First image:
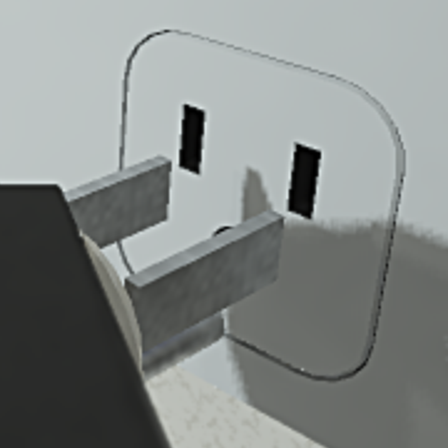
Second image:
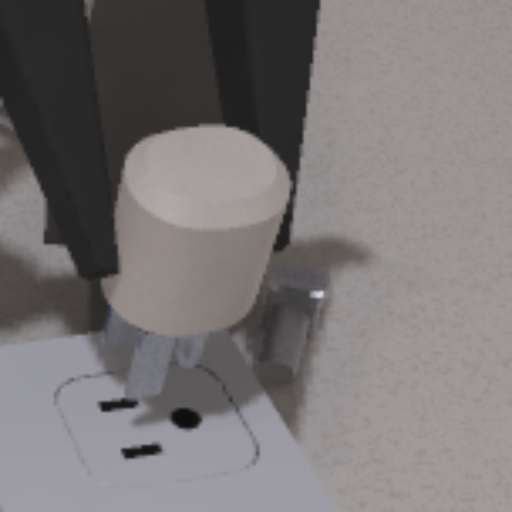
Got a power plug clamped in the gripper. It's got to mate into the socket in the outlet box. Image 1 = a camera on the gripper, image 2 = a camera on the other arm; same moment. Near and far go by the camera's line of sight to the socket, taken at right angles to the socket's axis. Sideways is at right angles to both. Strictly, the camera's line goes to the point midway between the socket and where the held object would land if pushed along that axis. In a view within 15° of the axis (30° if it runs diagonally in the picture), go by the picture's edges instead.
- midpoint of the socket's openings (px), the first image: [240, 204]
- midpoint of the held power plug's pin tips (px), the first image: [213, 262]
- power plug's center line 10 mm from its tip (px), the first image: [136, 300]
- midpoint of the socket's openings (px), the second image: [156, 423]
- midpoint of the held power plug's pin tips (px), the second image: [156, 364]
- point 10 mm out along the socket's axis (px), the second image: [164, 383]
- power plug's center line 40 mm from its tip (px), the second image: [201, 200]
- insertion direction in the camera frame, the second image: [-0.09, 0.68, 0.72]
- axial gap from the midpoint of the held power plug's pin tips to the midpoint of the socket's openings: 11.2 mm
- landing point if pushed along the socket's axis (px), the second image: [147, 409]
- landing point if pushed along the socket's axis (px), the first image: [275, 216]

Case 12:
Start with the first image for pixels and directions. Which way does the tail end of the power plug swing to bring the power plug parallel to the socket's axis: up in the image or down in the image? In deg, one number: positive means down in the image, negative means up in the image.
7

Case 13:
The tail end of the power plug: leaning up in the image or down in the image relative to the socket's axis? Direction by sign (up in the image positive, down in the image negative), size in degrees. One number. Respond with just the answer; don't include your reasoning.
7

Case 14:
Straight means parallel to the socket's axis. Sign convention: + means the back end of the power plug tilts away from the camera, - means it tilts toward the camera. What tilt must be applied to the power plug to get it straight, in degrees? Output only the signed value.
-5

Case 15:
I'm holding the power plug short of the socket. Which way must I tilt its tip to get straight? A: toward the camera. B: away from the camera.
B

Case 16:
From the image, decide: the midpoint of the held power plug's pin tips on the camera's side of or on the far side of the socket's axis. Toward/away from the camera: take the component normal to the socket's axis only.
camera's side

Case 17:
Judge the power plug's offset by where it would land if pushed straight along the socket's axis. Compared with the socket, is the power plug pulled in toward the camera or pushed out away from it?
Pulled in

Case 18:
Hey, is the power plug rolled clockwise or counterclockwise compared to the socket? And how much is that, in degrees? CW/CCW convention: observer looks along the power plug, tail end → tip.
counterclockwise, 1 degree
